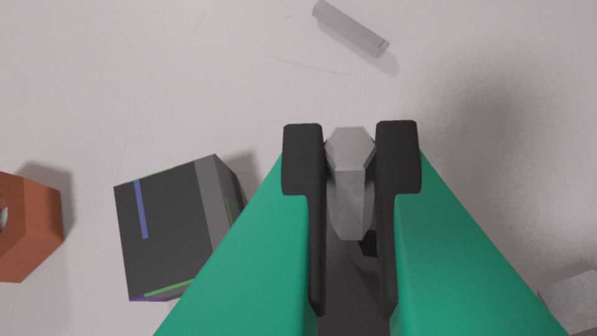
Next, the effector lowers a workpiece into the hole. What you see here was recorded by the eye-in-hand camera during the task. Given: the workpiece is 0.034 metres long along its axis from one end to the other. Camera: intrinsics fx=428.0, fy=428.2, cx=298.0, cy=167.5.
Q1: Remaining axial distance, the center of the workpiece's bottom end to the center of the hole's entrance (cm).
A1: Unclear from nearly end-on: roughly 3 to 4.4 cm. A look from the side would settle it.
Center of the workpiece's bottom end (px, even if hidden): [351, 224]
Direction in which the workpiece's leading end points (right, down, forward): [0.12, 0.45, 0.88]

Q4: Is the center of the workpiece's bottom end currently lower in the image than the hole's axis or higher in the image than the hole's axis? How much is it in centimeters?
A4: 0.1 cm lower

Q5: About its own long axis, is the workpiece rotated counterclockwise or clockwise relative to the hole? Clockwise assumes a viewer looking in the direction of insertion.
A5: Counterclockwise

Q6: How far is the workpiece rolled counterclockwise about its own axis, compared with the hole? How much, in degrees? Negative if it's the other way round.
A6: 8
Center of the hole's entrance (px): [372, 243]
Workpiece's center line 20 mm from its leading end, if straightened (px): [347, 203]
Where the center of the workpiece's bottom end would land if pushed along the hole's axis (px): [354, 245]
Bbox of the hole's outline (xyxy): [358, 229, 387, 258]
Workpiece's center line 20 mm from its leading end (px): [350, 186]

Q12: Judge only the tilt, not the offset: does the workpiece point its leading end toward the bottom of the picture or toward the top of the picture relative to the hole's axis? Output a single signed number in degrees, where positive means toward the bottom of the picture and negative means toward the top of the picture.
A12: 9

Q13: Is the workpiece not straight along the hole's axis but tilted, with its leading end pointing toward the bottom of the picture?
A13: Yes

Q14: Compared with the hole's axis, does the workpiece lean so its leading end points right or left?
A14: Left

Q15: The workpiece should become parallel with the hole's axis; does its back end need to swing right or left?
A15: Left
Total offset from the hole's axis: 0.5 cm
